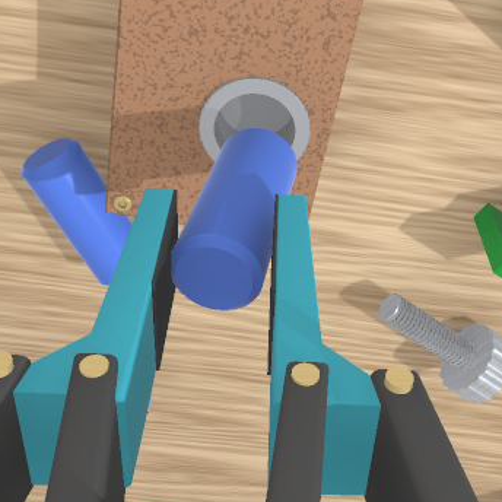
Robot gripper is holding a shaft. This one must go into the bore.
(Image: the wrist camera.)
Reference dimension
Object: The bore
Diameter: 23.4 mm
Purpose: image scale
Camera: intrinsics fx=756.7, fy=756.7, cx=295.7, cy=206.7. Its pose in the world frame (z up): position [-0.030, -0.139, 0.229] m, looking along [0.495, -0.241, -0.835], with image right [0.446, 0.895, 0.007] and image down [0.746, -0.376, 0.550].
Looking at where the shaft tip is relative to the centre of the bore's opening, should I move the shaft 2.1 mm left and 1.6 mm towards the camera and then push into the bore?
No. Swing the shaft's back end 9 deg right, pivoting on its tip. Then make that move, and push it straight in.

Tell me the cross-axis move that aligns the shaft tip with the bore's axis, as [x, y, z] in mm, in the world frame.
[-2.5, -0.9, 0.0]

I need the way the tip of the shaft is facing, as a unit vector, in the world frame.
[0.07, 0.14, -0.99]

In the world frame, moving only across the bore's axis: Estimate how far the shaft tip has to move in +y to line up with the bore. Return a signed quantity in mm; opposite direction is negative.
-0.9

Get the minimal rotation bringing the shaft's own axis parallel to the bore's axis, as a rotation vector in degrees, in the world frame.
[-8, 4, 0]

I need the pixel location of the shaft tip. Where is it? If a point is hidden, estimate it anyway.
(259, 159)

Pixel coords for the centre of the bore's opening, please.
(254, 130)

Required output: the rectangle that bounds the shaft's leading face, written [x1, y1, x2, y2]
[229, 131, 290, 186]

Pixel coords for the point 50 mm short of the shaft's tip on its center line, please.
(216, 272)

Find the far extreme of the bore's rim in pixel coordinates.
(252, 166)

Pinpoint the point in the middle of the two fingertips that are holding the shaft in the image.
(225, 233)

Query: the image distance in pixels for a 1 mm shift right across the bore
3.5

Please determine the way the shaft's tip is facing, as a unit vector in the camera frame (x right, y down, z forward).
[0.15, -0.55, 0.82]

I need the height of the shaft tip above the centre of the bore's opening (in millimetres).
13.3 mm

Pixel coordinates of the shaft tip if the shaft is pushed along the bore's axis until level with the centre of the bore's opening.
(261, 136)
